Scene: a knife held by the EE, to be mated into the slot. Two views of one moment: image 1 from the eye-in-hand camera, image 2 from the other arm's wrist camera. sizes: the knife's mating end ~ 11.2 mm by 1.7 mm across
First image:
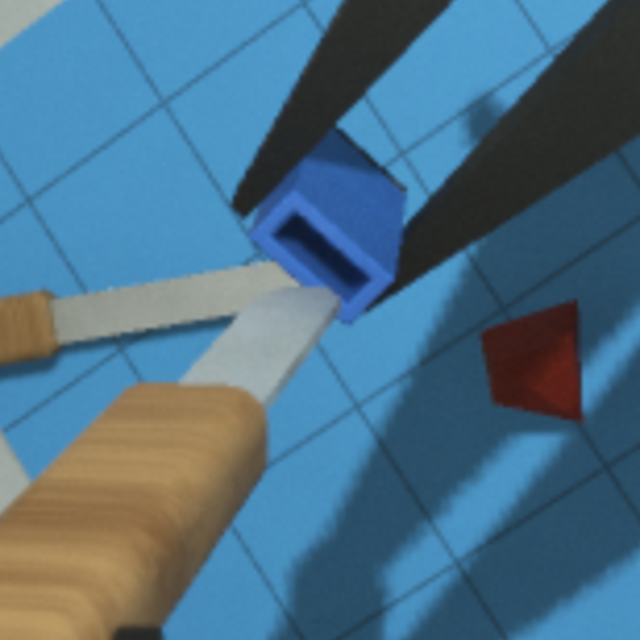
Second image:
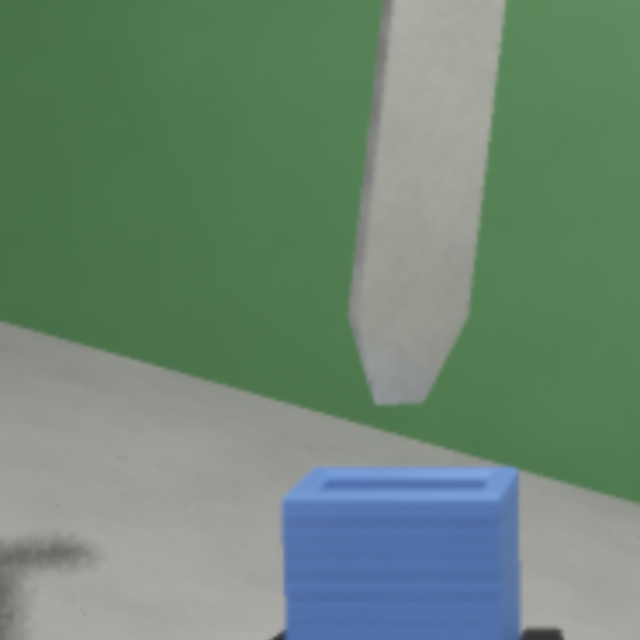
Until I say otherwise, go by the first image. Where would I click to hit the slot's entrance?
[320, 259]
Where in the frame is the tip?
[309, 289]
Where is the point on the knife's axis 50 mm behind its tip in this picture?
[229, 387]
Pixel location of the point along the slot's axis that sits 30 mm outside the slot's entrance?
[301, 334]
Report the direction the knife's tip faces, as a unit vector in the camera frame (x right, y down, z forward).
[0.09, -0.11, 0.99]
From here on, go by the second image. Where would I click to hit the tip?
[399, 402]
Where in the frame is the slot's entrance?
[402, 480]
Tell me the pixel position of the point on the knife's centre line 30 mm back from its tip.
[436, 75]
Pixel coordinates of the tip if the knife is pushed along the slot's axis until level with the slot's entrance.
[401, 473]
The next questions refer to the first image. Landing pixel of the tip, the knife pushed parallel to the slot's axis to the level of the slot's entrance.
[313, 273]
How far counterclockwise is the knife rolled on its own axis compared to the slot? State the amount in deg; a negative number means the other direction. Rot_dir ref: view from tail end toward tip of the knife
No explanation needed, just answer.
43
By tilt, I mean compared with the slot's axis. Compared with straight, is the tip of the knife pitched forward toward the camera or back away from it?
The tip is pitched back away from the camera.
